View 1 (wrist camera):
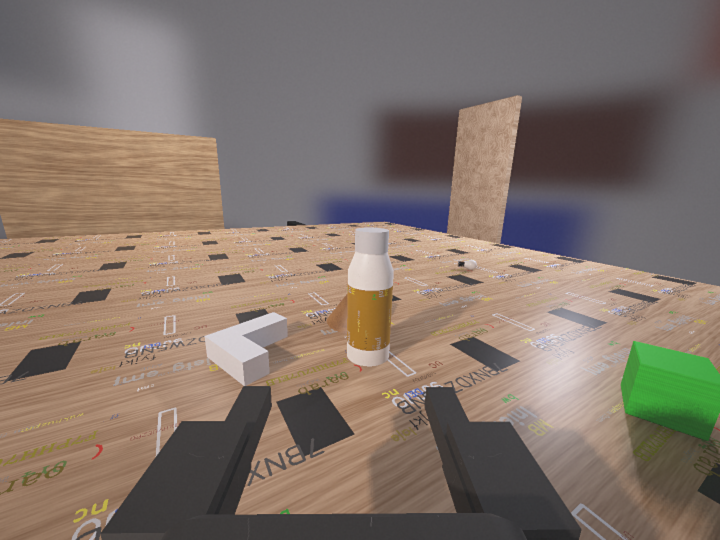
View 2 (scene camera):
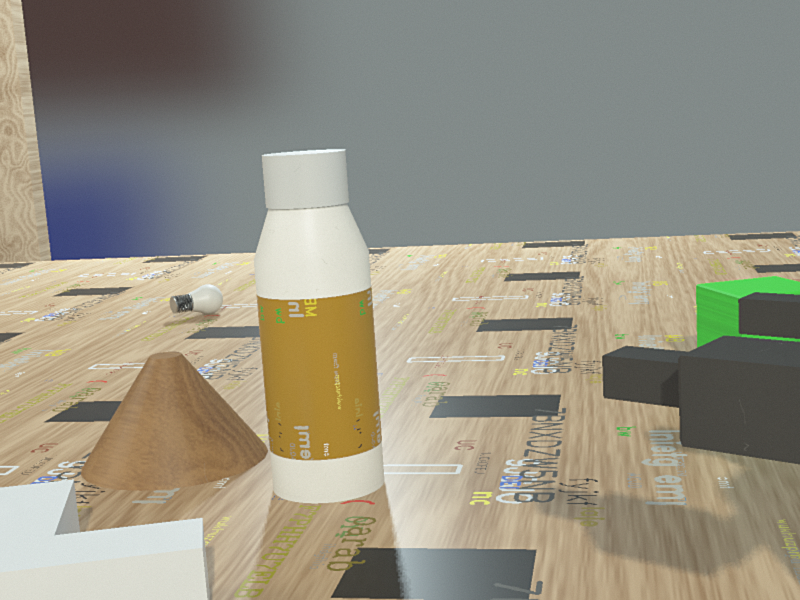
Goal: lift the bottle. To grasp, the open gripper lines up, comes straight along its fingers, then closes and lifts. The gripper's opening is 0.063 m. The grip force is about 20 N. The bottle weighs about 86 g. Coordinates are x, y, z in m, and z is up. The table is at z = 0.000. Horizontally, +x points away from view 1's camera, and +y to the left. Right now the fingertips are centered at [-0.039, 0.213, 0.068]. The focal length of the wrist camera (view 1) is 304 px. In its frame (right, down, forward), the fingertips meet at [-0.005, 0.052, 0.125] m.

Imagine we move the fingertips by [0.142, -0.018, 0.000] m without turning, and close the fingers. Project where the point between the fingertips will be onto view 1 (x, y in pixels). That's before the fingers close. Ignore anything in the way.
[375, 286]

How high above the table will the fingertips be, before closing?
0.067 m

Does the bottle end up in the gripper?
Yes
